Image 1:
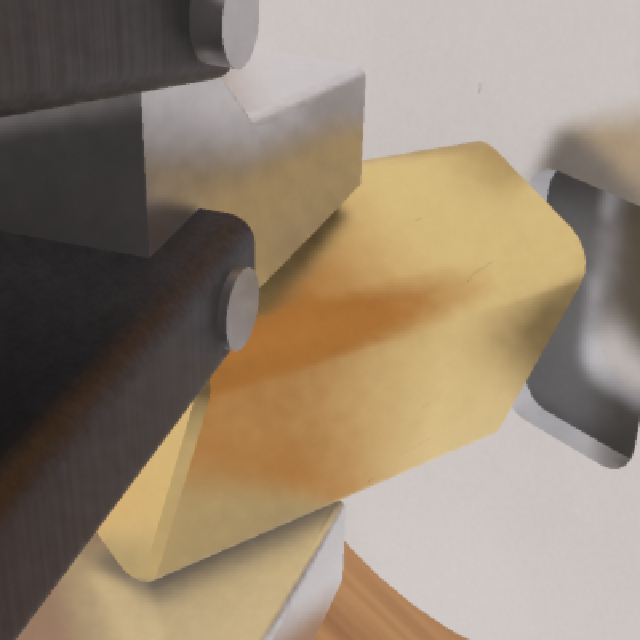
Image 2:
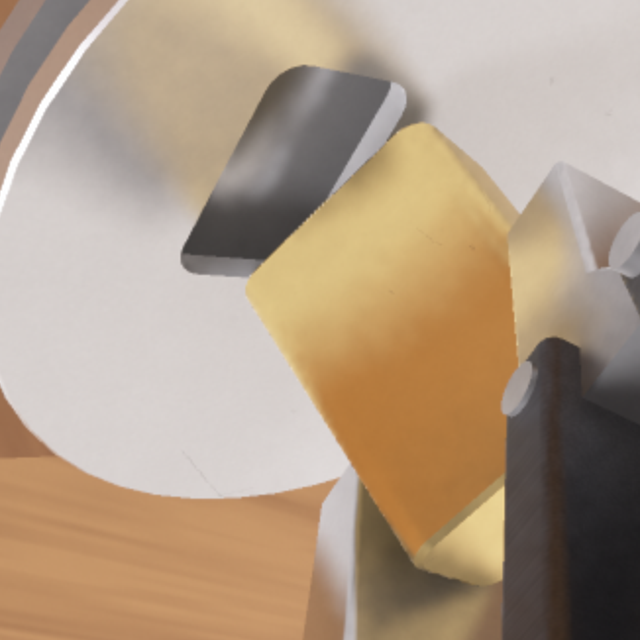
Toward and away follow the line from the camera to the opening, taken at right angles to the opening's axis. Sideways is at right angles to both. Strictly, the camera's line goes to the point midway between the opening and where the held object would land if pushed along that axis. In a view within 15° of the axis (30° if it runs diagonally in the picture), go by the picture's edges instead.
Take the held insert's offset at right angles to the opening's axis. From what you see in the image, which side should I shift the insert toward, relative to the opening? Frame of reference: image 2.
The left
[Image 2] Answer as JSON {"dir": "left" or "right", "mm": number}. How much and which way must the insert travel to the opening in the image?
{"dir": "left", "mm": 3.4}
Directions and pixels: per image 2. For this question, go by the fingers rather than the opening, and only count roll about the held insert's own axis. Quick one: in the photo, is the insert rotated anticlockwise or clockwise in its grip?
It's rotated clockwise in its grip.
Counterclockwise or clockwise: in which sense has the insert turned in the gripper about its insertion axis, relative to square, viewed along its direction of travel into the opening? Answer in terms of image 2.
Clockwise
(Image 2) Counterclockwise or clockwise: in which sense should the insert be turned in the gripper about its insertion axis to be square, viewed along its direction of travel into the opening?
Counterclockwise
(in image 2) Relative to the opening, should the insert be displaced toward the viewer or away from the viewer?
Toward the viewer
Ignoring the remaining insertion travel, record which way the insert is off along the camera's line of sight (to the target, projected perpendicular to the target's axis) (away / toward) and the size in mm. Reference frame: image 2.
Away, 7.3 mm
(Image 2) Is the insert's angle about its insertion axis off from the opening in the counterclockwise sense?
No.
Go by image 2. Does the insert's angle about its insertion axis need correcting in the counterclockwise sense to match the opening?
Yes.
